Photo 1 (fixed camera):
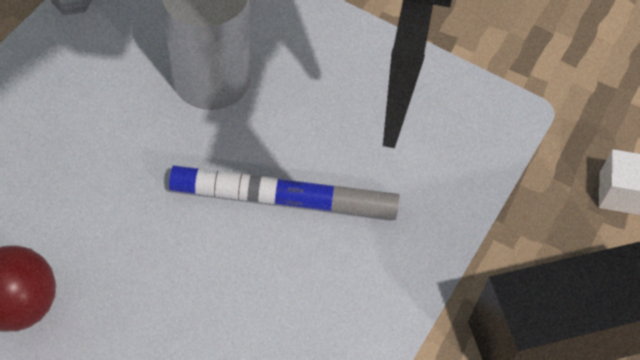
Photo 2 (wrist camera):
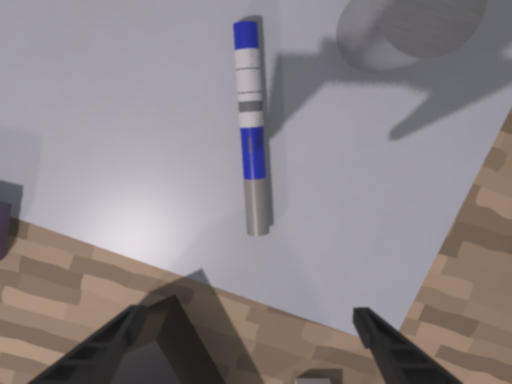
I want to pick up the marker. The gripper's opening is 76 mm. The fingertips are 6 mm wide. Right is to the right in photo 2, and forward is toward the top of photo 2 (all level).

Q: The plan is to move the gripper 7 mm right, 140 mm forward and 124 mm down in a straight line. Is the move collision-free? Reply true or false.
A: false
